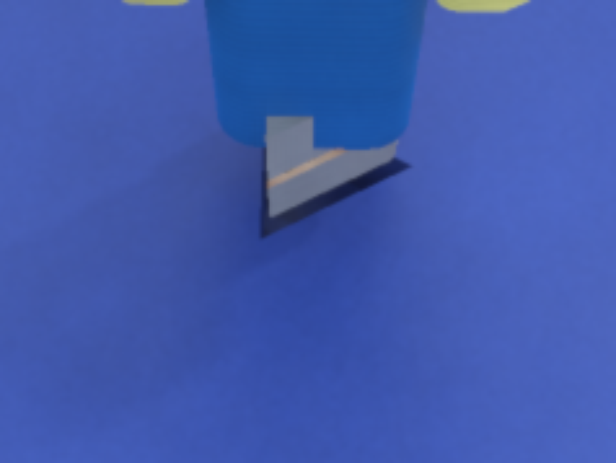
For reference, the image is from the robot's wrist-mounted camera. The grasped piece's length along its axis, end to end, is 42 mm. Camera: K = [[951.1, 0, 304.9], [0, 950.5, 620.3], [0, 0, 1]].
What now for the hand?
It's lined up and straight, so slide it straight in.
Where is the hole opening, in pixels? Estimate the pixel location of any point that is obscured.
x=312, y=164
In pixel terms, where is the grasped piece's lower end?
x=312, y=158
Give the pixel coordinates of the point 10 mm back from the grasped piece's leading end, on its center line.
x=314, y=53
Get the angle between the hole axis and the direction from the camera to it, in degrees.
38.7°
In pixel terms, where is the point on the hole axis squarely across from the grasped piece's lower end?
x=312, y=158
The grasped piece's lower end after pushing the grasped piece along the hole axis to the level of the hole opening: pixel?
x=312, y=164
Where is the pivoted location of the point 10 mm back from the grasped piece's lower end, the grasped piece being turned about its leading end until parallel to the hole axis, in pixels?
x=314, y=53
